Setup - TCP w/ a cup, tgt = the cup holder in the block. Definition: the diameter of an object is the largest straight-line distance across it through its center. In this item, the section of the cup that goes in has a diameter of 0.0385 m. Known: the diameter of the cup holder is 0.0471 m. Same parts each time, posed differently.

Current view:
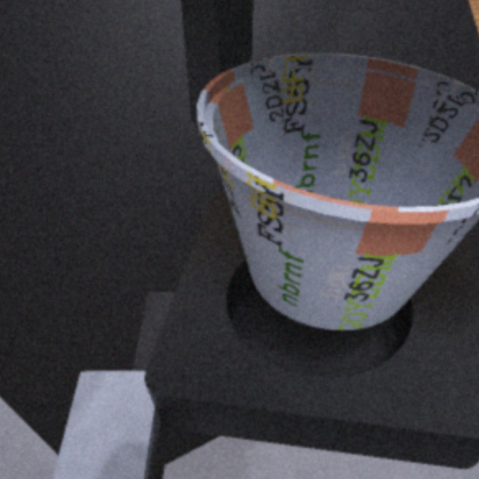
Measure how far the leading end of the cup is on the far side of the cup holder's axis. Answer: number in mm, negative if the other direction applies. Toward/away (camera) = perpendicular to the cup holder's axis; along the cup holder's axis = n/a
2.7

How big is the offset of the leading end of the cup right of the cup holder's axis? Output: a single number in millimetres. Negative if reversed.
1.3

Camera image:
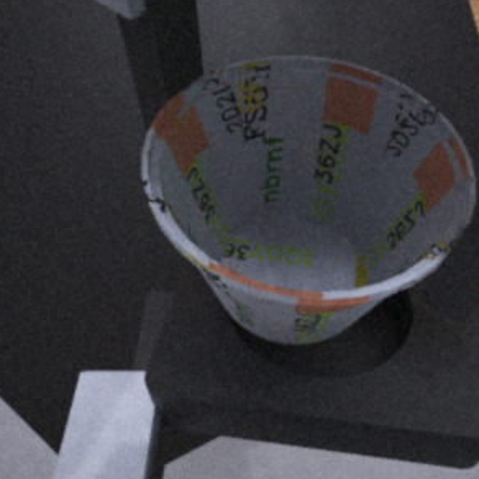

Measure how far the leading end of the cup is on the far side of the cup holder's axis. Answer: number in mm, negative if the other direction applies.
3.1

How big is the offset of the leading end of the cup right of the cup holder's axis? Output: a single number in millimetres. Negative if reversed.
-7.4

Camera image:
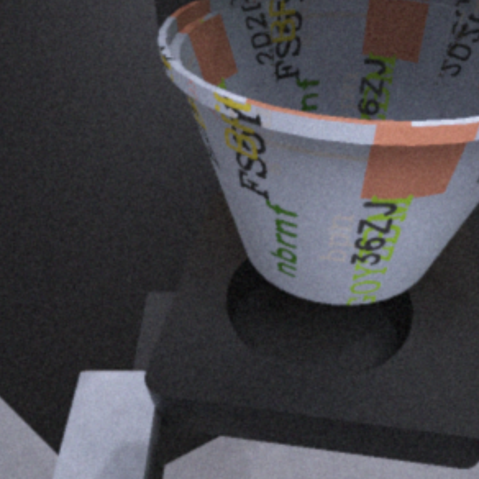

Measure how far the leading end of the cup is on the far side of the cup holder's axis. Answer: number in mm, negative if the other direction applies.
-2.7

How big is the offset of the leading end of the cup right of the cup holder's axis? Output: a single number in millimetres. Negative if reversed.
1.3

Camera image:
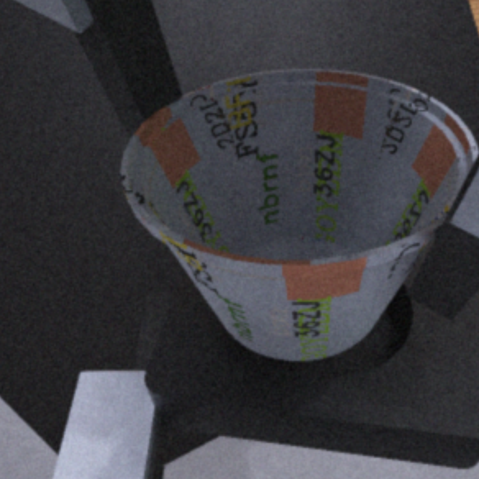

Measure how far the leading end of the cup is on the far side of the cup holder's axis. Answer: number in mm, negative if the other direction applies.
-5.1

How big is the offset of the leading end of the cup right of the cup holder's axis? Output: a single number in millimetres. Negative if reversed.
-5.3

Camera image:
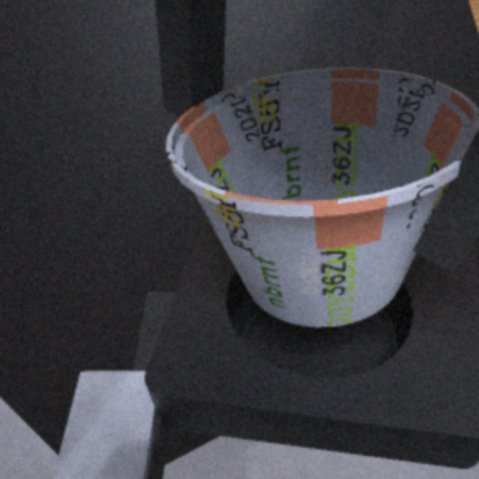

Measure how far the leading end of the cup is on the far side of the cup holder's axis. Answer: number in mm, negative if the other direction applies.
5.0

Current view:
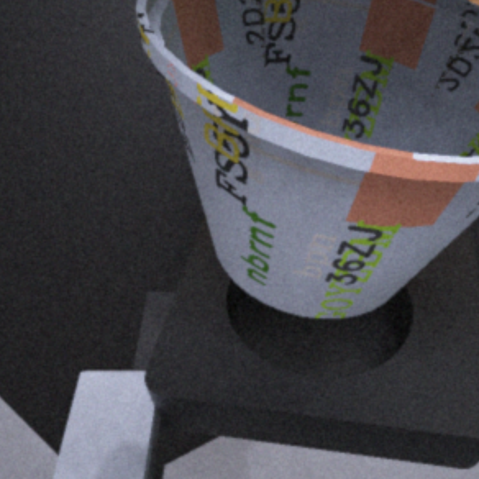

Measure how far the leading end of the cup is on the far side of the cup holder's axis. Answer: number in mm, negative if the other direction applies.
-7.6

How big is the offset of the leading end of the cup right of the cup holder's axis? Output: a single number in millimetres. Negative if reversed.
-3.7
